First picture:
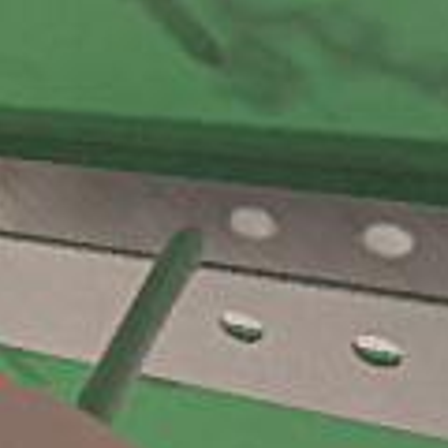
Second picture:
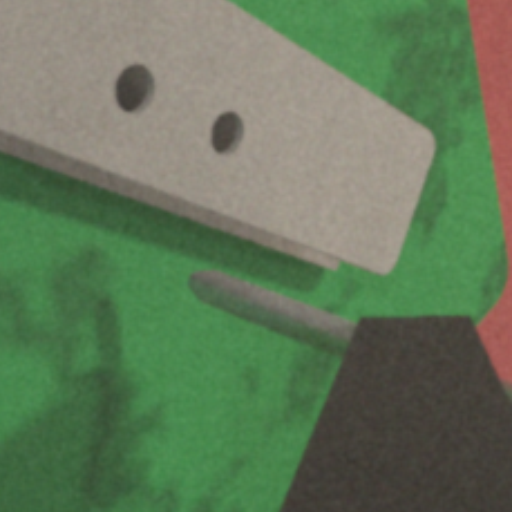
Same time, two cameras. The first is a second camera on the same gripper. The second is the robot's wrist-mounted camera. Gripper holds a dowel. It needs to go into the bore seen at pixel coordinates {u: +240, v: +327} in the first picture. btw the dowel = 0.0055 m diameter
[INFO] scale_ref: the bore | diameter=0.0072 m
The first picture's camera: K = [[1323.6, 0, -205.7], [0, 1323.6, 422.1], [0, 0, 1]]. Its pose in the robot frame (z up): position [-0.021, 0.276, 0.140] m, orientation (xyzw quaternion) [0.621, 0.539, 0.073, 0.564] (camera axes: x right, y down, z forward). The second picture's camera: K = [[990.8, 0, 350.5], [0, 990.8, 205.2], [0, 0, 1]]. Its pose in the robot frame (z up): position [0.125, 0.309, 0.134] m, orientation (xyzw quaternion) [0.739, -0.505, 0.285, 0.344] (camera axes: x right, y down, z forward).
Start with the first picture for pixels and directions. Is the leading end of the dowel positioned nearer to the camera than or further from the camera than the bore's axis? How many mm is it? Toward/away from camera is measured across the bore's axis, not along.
20.3 mm nearer

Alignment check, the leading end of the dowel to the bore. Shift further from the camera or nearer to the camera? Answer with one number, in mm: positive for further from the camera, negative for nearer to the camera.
20.3

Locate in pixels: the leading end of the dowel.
(193, 234)

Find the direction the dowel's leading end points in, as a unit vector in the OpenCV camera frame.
[0.52, -0.78, 0.35]

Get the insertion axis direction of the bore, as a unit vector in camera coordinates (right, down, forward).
[0.52, -0.78, 0.35]

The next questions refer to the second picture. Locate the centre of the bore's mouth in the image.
(227, 133)

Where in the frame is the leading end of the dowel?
(195, 281)

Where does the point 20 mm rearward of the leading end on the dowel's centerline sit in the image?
(288, 317)

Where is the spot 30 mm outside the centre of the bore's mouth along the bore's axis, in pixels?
(374, 170)

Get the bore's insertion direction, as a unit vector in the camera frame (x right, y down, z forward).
[-0.77, -0.22, 0.60]

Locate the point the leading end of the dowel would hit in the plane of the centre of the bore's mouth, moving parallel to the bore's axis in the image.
(183, 276)

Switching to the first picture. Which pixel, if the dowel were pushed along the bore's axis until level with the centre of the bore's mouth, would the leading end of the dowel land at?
(202, 218)
